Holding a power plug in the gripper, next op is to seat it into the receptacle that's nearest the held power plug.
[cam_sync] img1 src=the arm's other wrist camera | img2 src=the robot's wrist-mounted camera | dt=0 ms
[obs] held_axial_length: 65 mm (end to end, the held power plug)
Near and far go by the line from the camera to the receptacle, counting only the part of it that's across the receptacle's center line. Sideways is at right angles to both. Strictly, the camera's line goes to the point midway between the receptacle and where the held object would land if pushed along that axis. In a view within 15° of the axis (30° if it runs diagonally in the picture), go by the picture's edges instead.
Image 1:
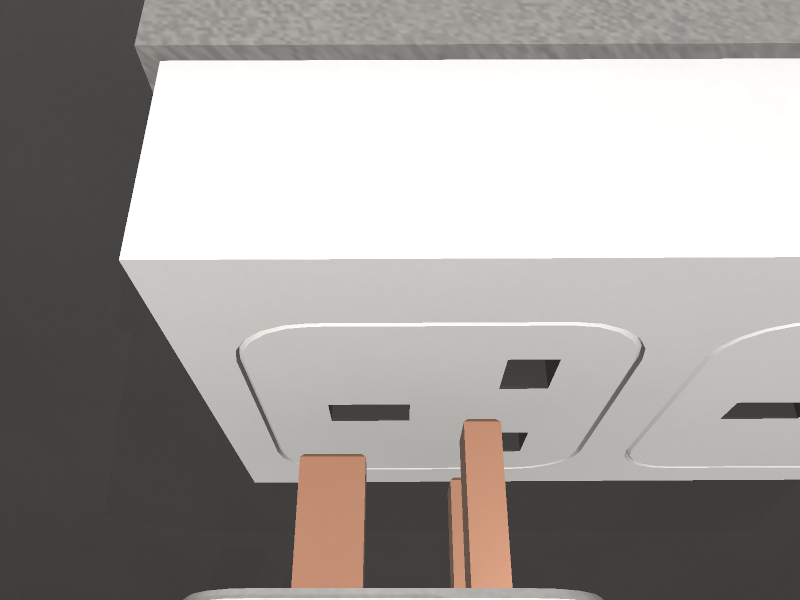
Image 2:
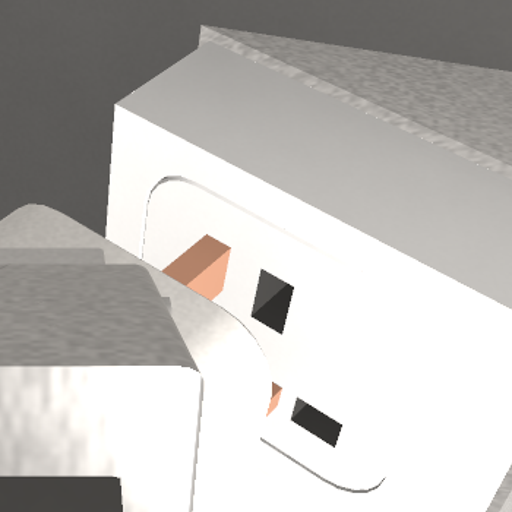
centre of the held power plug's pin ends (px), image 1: (394, 457)
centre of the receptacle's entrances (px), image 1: (433, 412)
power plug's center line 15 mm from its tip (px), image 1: (393, 585)
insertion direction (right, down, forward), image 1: [-0.01, -0.87, 0.49]
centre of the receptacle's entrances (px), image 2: (263, 339)
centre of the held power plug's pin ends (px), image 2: (209, 300)
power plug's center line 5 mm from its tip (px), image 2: (188, 318)
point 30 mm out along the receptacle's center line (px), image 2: (128, 463)
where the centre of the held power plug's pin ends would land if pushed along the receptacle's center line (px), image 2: (222, 289)
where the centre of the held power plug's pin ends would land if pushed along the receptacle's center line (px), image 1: (394, 435)
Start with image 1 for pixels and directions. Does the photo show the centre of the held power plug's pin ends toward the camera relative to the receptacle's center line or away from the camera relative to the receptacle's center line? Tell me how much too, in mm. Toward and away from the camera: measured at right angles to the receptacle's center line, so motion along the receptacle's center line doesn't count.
away, 8 mm
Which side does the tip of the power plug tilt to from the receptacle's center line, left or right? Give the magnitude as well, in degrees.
0 deg
